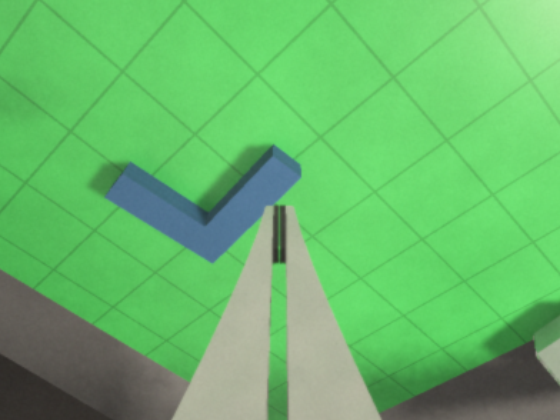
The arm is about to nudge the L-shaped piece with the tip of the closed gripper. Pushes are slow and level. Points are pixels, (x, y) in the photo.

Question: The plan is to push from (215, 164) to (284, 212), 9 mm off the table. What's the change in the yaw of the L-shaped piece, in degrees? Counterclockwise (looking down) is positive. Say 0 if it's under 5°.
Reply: -34
